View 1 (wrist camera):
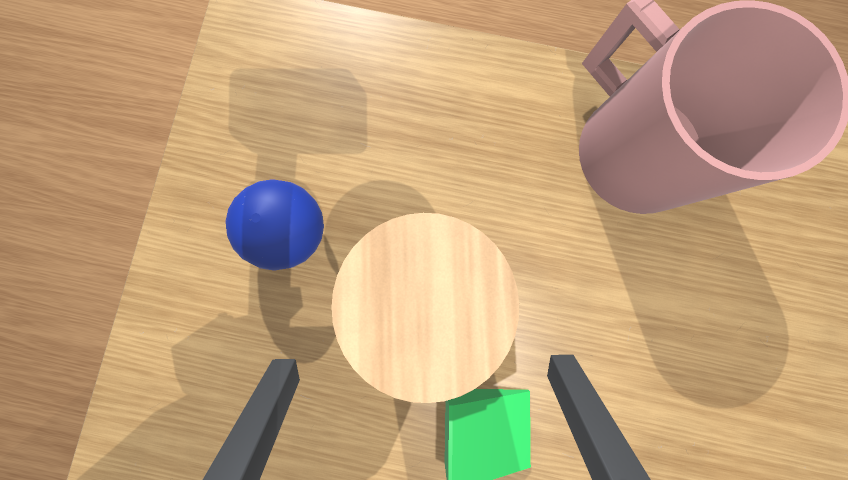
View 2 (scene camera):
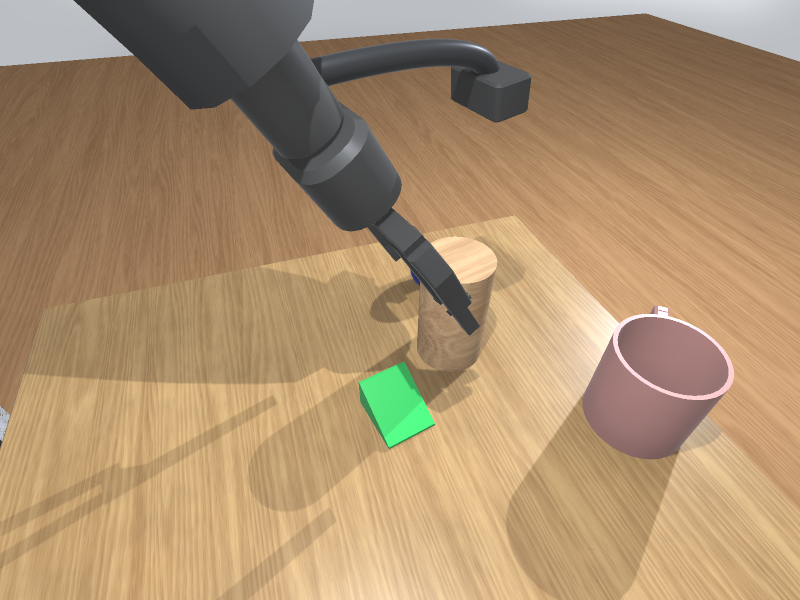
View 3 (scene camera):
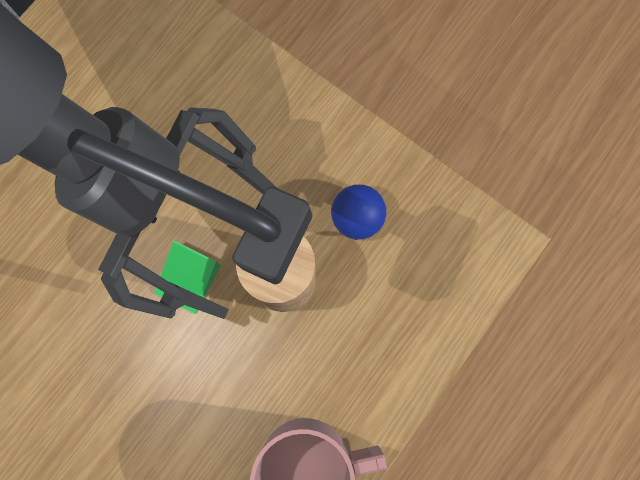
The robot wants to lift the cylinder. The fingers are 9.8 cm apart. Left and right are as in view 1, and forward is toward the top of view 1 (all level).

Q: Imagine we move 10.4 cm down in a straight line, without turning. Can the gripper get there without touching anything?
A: No.
